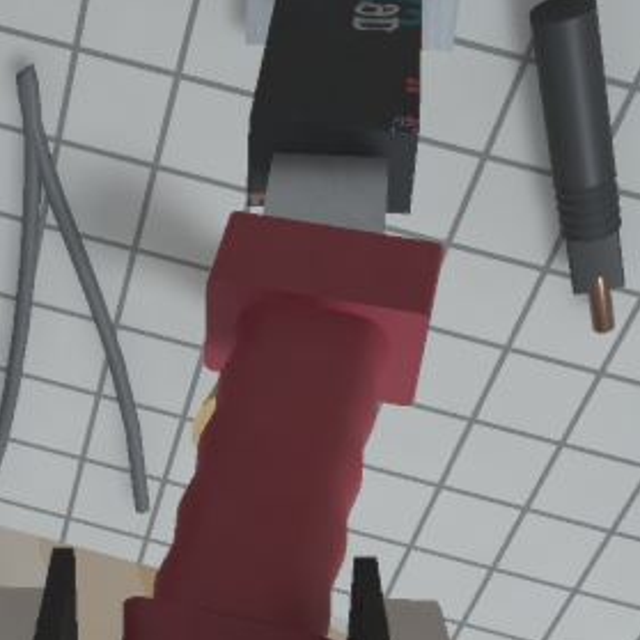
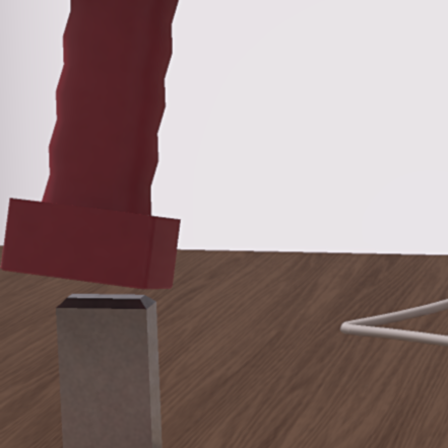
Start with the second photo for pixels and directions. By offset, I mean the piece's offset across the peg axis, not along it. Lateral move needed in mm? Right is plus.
2.8 mm
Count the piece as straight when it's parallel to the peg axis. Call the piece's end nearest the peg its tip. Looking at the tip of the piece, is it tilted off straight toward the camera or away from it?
Toward
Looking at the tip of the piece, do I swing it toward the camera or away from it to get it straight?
Away
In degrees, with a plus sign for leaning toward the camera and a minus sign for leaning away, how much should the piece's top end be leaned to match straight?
+8.8°
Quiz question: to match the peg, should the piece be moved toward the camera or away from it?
Away from it
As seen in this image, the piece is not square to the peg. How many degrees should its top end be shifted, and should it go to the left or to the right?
9.8 degrees, to the left
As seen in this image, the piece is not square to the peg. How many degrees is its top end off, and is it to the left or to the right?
9.8 degrees, to the right
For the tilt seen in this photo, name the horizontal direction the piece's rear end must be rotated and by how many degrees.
Left, 9.8°
